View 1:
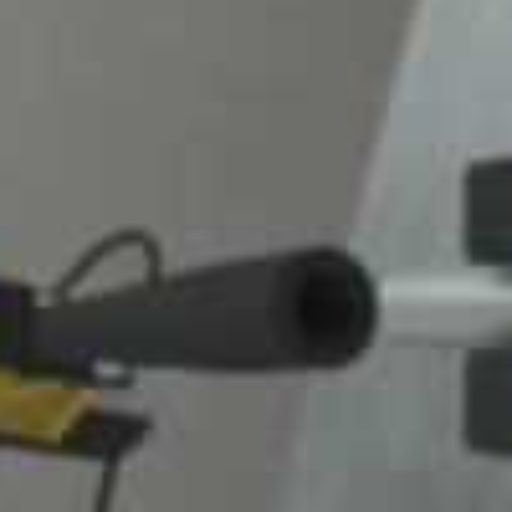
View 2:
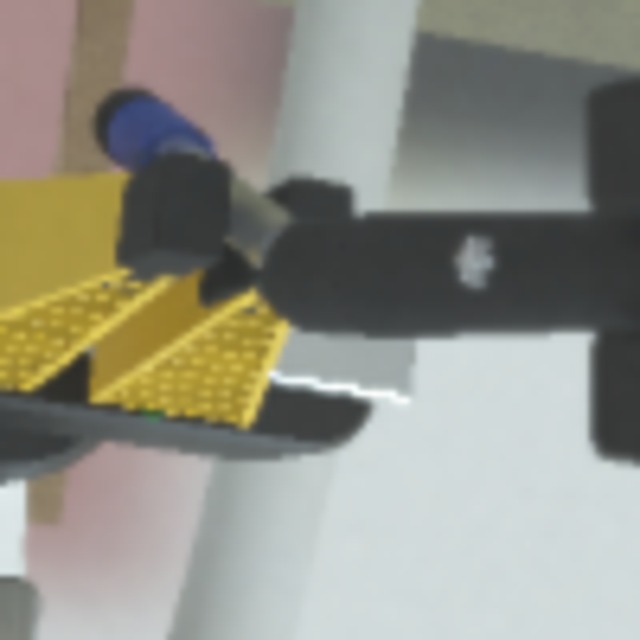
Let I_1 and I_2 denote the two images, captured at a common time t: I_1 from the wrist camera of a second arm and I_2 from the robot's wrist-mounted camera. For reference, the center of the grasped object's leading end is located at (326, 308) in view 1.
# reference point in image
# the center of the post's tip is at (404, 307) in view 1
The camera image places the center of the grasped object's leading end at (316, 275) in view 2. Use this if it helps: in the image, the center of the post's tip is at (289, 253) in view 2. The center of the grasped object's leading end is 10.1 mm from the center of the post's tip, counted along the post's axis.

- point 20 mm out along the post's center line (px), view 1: (258, 307)
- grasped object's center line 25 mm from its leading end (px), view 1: (214, 318)
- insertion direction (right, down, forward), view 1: [0.59, 0.00, -0.80]
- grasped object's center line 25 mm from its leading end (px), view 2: (401, 274)
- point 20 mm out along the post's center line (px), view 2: (347, 300)
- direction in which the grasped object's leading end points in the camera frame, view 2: [-0.23, 0.01, 0.97]
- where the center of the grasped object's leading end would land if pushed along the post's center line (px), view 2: (288, 253)
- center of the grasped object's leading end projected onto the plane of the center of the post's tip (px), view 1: (404, 308)
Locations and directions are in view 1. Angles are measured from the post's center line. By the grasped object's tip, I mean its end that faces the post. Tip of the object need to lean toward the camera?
No
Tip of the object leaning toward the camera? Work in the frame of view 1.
Yes
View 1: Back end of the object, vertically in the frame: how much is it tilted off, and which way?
3°, down
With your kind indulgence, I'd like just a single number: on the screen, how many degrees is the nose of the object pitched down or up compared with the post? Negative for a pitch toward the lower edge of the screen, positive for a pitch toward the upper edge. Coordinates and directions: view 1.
+3°
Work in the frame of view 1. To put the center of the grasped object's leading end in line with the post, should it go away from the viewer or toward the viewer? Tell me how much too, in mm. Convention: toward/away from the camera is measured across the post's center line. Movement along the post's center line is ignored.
0.0 mm
